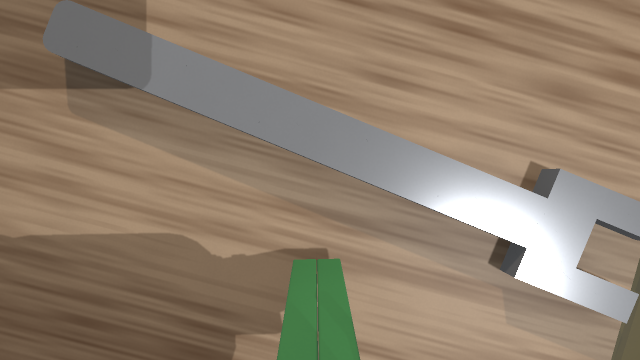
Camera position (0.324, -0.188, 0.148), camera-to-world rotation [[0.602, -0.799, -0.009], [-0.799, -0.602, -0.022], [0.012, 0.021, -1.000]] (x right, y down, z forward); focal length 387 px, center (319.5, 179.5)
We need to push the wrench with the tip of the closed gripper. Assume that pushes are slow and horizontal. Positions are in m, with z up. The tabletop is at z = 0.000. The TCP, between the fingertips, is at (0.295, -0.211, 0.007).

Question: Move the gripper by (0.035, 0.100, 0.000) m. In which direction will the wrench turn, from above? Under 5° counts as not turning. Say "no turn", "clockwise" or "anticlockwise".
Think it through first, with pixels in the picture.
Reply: The push goes from (317, 273) to (154, 30).
In the picture, it goes mostly up.
The center of mass is at (379, 159).
The push's line passes left of the center of mass.
Pushing up, left of the center of mass, turns it clockwise.
Answer: clockwise

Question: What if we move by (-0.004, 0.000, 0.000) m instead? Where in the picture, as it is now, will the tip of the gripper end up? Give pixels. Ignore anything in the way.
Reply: (310, 282)

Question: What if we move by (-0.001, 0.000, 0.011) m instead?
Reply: (315, 284)

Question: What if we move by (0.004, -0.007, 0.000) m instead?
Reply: (338, 275)
